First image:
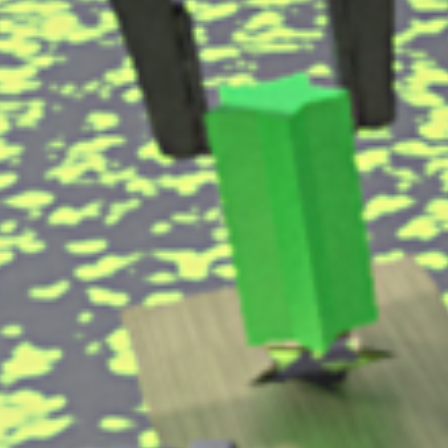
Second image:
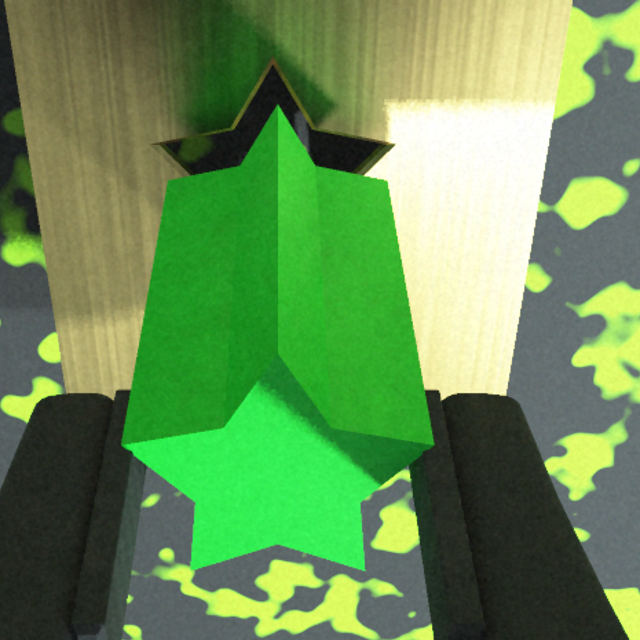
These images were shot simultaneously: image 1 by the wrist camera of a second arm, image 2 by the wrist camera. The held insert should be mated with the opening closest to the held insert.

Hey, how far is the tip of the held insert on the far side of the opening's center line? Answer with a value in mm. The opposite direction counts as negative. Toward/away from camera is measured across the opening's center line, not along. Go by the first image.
0
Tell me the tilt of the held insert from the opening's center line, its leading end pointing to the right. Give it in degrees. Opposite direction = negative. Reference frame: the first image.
0
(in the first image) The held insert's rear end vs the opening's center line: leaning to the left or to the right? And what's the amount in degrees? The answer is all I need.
0 degrees
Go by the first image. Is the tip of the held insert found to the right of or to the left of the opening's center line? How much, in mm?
0 mm
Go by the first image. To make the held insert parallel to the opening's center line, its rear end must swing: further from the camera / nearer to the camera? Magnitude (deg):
0 degrees
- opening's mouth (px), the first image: (318, 359)
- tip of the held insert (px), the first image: (310, 325)
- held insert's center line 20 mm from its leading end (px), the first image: (293, 222)
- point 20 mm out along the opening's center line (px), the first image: (302, 258)
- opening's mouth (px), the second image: (273, 180)
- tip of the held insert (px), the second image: (277, 212)
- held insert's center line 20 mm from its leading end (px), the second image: (277, 315)
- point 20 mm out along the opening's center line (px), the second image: (273, 274)
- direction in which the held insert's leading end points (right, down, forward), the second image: [0.00, -0.62, 0.79]
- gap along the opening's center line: 7 mm
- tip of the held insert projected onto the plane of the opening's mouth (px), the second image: (277, 182)
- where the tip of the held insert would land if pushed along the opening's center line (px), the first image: (316, 359)
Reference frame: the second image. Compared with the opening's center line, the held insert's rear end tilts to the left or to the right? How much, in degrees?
0 degrees
